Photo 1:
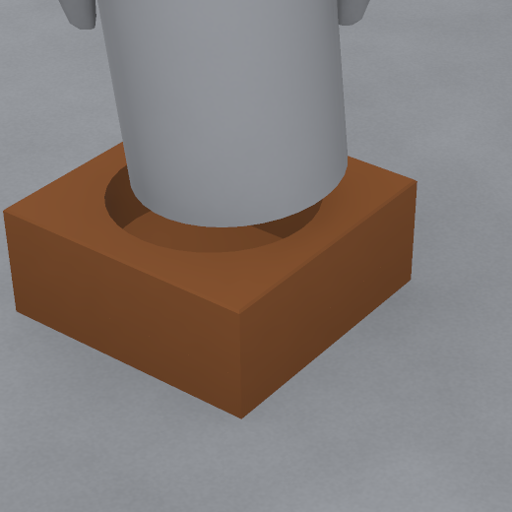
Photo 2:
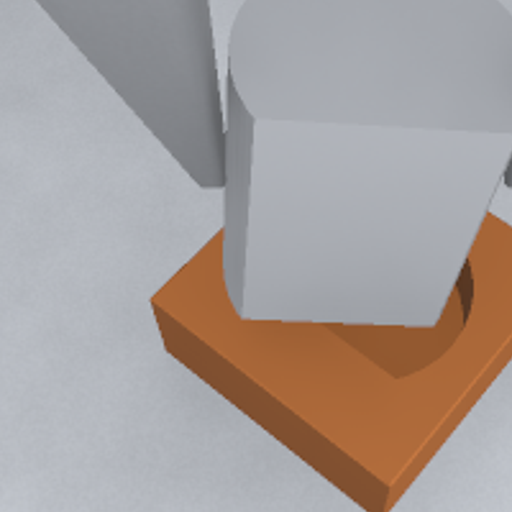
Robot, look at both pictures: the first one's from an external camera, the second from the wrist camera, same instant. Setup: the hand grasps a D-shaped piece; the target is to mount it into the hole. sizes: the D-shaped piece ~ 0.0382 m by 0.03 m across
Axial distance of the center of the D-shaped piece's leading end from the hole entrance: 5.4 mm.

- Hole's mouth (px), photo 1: (214, 193)
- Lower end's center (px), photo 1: (238, 165)
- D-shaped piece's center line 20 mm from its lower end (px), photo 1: (225, 62)
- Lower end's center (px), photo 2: (337, 265)
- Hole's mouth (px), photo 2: (362, 280)
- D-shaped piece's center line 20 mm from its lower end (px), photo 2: (353, 195)
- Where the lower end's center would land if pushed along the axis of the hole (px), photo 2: (336, 281)
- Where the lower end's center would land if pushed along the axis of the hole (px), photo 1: (239, 192)

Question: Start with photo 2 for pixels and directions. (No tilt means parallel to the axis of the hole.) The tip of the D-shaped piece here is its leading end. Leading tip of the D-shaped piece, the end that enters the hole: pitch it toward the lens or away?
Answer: Away

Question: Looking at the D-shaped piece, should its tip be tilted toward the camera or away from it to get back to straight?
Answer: away

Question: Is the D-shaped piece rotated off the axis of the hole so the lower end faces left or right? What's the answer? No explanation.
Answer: Left

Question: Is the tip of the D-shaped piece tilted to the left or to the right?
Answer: The tip is tilted to the left.

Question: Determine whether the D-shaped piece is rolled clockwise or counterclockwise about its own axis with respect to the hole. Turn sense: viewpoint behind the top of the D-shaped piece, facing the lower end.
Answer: Counterclockwise

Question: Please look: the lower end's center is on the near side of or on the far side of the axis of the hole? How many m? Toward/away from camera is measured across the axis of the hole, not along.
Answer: 0.0006 m to the near side

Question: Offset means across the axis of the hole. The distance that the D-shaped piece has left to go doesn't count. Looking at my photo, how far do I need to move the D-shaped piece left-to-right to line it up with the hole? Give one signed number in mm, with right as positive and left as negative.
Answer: +4.4 mm

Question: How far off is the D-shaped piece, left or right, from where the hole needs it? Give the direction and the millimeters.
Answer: 4.4 mm left

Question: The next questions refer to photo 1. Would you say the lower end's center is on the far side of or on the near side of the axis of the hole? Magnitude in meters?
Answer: 0.0002 m to the far side
